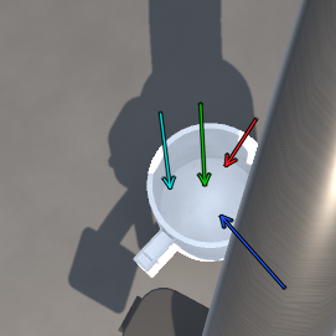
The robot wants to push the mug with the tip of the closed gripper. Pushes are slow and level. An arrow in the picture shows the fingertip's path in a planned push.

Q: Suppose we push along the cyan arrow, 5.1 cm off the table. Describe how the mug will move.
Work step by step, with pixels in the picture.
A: The push goes from (160, 113) to (170, 187).
In the picture, it goes mostly down.
The center of mass is at (204, 204).
The push's line passes left of the center of mass.
Pushing down, left of the center of mass, turns it counterclockwise.
Answer: It slides, and turns counterclockwise by about 30° (seen from above).
